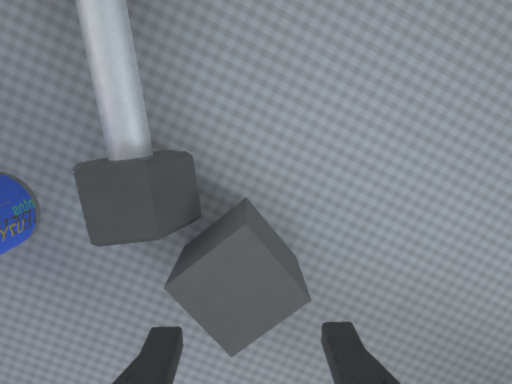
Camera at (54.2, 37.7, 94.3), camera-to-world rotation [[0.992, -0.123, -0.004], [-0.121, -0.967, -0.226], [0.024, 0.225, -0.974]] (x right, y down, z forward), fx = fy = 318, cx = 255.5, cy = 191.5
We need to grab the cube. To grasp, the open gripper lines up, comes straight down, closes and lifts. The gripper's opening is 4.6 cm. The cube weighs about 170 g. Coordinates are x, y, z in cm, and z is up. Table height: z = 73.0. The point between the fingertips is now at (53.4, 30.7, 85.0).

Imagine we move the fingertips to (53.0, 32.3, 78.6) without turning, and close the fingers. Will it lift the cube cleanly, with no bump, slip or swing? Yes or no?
No
